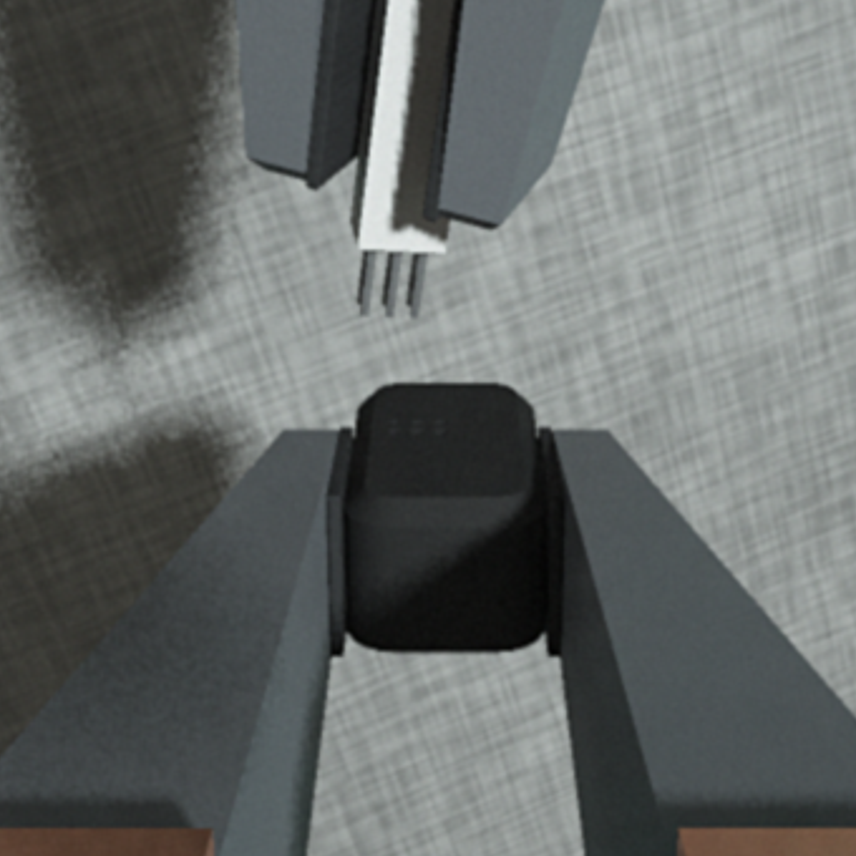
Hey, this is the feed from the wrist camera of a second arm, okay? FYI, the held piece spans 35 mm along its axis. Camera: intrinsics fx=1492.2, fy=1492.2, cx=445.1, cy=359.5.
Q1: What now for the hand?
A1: Swing the held piece's tail end 8° to the left and 9° further from the camera, pivoting on its tip. Twist it 11° clockwise, as seen from its tail end. Shift the held piece 3.0 mm to the right and 4.1 mm further from the camera. Then push it straight in.

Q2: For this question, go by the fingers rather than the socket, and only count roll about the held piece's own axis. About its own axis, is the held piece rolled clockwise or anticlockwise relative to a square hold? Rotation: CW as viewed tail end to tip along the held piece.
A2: anticlockwise
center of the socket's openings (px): (416, 426)
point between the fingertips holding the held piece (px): (401, 176)
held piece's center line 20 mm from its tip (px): (412, 123)
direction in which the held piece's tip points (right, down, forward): [-0.14, 0.87, 0.48]
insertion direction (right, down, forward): [0.00, 0.94, 0.35]
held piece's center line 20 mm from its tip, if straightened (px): (384, 112)
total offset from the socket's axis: 5.0 mm
